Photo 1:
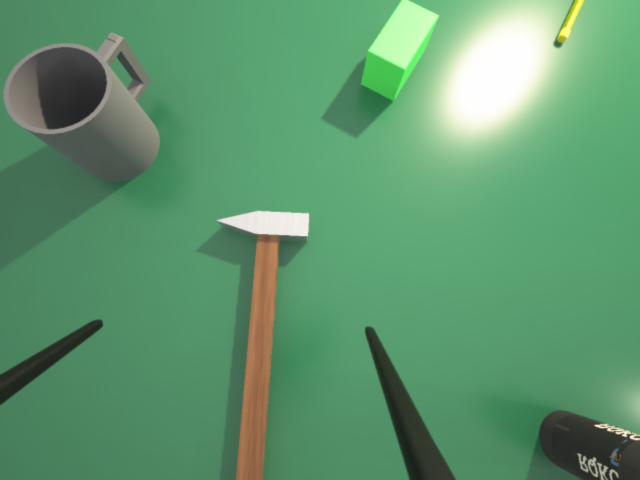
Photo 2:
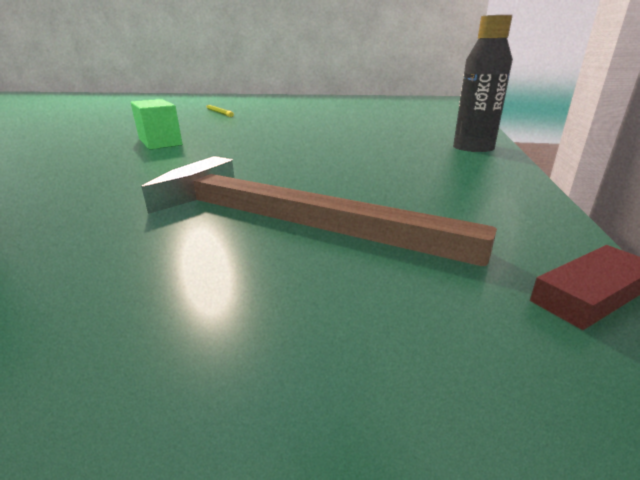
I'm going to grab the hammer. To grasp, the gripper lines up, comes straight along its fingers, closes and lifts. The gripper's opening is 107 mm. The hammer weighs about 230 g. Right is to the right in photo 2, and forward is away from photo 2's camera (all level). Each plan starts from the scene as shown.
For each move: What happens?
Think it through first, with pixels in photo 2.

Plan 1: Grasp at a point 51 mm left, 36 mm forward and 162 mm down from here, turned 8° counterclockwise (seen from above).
Open fingertips: [188, 219] and [264, 174]
Their height above the table: -1 mm
Way in: a finger hits the table at [267, 173].
Answer: A finger hits the table on the way in.

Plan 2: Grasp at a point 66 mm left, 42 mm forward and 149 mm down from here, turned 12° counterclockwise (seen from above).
Open fingertips: [171, 199] and [244, 158]
Their height above the table: 12 mm
Way in: clear.
The fingers overlap it by 9 mm from their tips.
Width at the pads: 44 mm
Once gripped, the pads press on it about 15° from head-on.
Weight: about 230 g
Center of mass: [211, 184]
The pads can hold that.
Answer: It's held firmly, and lifts cleanly.

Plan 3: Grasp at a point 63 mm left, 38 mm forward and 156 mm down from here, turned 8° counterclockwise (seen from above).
Open fingertips: [171, 209] and [252, 166]
Their height above the table: 6 mm
Way in: clear.
The fingers overlap it by 11 mm from their tips.
Width at the pads: 44 mm
Once gripped, the pads press on it about 10° from head-on.
Weight: about 230 g
Center of mass: [211, 184]
The pads can hold that.
Answer: It's held firmly, and lifts cleanly.

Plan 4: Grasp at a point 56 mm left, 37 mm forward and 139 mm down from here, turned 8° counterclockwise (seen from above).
Open fingertips: [175, 186] and [257, 148]
Their height above the table: 23 mm
Way in: clear.
Between the pads: nothing. They close 8 mm short of it.
Answer: The fingers miss it, and close on air.

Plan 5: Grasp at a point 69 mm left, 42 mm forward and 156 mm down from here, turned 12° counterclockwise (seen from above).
Open fingertips: [168, 208] and [242, 165]
Their height above the table: 6 mm
Way in: clear.
The fingers overlap it by 17 mm from their tips.
Width at the pads: 46 mm
Once gripped, the pads press on it about 15° from head-on.
Weight: about 230 g
Center of mass: [211, 184]
The pads can hold that.
Answer: It's held firmly, and lifts cleanly.
